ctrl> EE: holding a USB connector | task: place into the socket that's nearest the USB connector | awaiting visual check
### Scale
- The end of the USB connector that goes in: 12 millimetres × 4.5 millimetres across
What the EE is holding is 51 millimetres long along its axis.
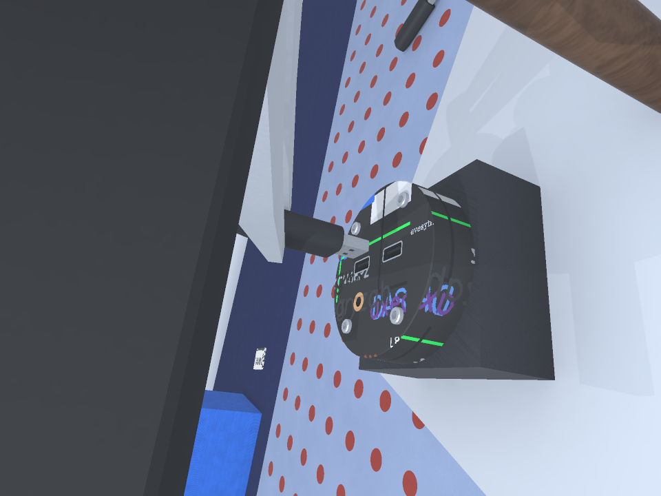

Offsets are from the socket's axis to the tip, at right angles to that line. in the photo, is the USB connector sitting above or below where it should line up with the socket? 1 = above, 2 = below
2
